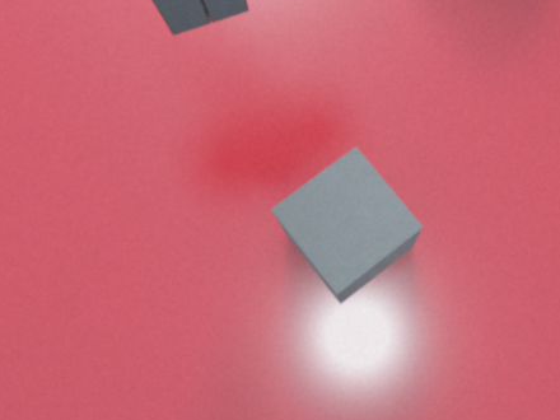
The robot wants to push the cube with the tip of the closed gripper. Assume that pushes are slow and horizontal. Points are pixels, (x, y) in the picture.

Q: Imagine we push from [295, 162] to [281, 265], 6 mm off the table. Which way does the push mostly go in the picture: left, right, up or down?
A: down

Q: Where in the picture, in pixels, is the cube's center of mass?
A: [347, 229]

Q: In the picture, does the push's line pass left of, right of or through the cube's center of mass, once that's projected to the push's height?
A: Left of it

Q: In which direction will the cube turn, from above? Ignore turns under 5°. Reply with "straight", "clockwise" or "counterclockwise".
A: counterclockwise
